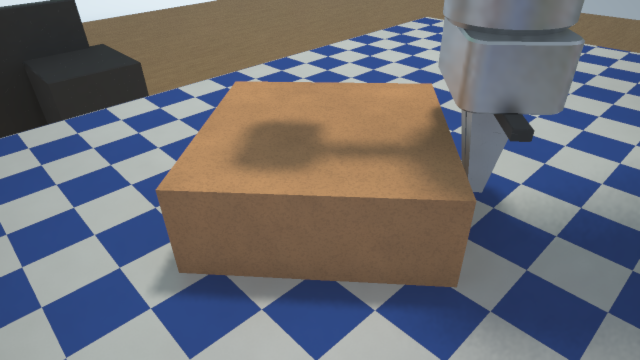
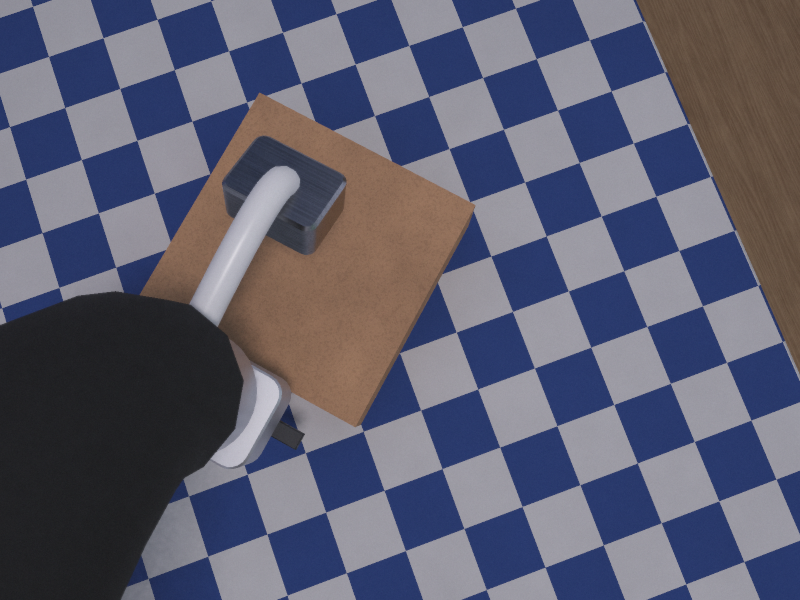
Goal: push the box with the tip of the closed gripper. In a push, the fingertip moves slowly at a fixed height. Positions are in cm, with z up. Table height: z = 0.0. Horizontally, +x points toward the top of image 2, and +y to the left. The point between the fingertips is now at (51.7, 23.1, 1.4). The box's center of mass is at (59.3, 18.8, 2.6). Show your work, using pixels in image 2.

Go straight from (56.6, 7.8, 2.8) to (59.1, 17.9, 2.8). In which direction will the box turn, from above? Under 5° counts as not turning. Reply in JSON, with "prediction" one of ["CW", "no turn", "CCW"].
Center of mass: (311, 263)
Path: (501, 308) to (326, 266)
The line of the push goes through the center of mass.
That leaves almost no lever to turn it.
Answer: {"prediction": "no turn"}
